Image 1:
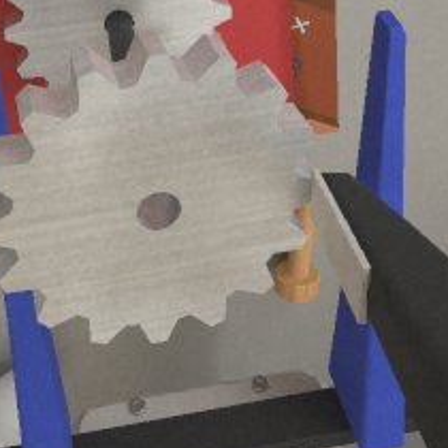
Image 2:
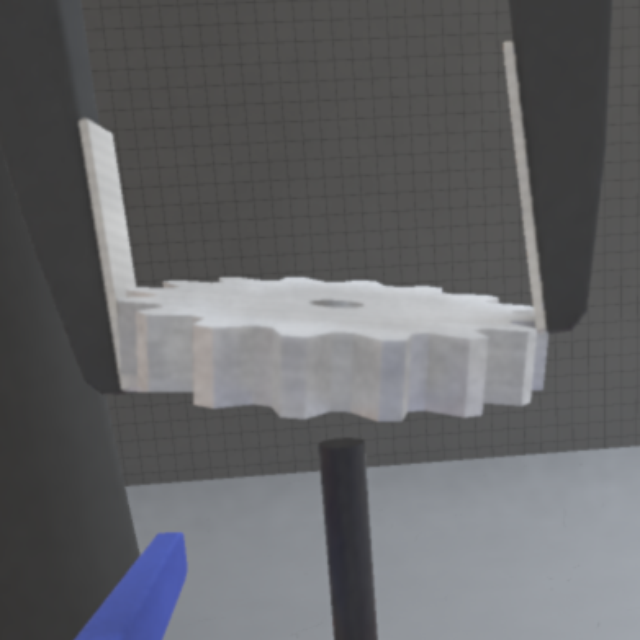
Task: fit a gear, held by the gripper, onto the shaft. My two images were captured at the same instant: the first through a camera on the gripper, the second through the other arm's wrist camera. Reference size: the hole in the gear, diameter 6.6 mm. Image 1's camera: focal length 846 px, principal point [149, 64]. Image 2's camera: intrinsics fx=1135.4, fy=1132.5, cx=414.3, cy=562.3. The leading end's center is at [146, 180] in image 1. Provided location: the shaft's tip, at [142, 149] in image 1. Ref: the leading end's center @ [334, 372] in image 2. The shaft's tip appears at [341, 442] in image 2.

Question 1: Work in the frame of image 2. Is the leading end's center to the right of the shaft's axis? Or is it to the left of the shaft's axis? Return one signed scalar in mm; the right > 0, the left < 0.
-0.2
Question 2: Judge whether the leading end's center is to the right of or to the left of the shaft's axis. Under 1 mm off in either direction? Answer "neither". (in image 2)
neither
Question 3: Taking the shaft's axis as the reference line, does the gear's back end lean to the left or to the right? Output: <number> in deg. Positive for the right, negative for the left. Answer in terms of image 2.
6
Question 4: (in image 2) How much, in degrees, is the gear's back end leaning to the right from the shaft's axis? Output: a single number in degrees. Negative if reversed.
6
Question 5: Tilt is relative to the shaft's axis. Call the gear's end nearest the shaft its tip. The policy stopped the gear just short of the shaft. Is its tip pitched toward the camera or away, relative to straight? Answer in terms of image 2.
Its tip is pitched away from the camera.
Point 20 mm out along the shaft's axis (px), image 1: [155, 221]
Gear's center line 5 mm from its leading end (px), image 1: [154, 199]
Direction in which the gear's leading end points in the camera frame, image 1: [-0.21, -0.43, 0.88]
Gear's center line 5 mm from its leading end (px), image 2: [335, 330]
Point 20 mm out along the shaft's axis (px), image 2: [328, 275]
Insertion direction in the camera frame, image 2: [0.05, 0.95, 0.31]
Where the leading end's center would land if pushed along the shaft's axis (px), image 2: [339, 443]
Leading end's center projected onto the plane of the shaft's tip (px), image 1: [141, 151]
